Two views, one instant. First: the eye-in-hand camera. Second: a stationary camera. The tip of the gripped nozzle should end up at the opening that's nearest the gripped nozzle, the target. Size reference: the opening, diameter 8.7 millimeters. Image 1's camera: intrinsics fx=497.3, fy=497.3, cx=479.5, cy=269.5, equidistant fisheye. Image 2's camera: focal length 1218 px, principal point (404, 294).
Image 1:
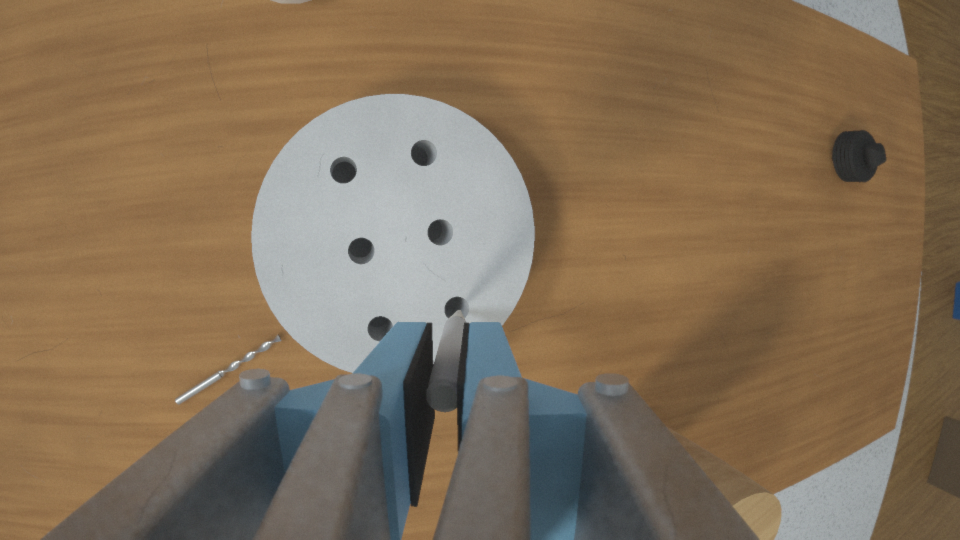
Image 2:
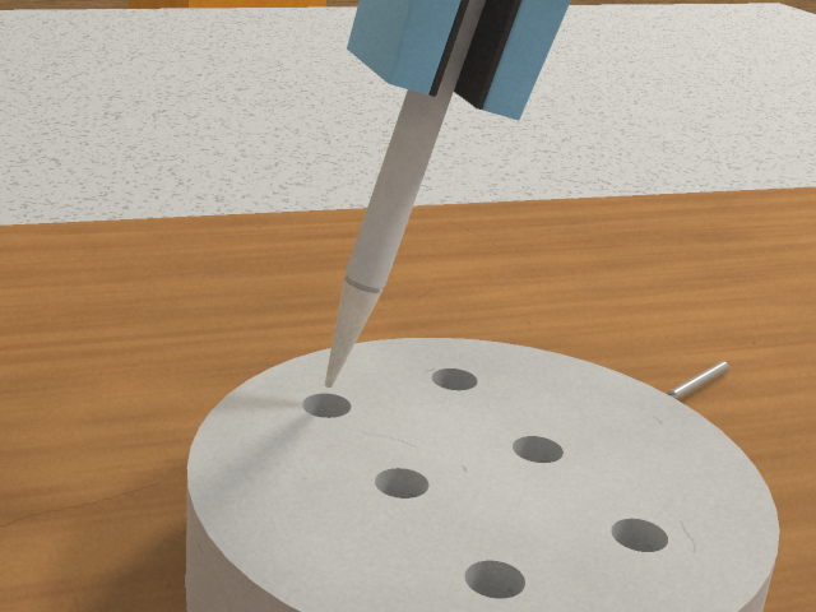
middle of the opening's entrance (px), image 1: (456, 309)
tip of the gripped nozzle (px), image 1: (459, 311)
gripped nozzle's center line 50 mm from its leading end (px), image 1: (450, 360)
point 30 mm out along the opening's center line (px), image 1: (479, 331)
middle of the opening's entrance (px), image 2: (326, 405)
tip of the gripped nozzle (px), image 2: (328, 385)
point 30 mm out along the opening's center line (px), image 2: (336, 248)
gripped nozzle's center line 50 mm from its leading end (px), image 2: (421, 117)
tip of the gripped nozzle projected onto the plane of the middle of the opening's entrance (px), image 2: (326, 405)
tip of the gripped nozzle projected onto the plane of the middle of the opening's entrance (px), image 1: (456, 309)
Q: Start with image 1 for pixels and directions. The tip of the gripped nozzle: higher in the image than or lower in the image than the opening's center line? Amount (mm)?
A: lower, 0.1 mm
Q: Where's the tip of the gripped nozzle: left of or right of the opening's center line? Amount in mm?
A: left, 0.1 mm
